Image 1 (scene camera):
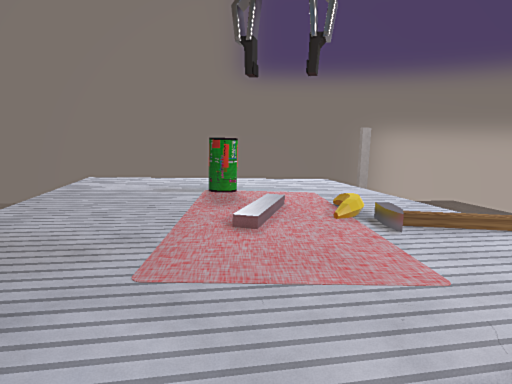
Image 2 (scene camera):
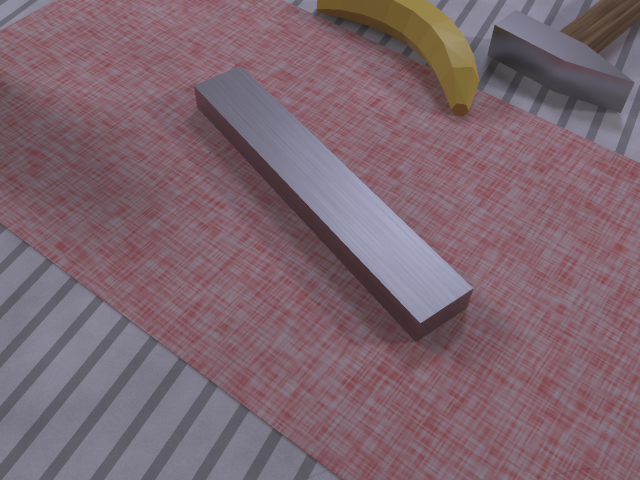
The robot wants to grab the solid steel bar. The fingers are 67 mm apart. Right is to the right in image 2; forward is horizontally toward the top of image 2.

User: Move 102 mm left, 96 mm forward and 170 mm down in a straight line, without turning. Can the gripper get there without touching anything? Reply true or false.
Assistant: true
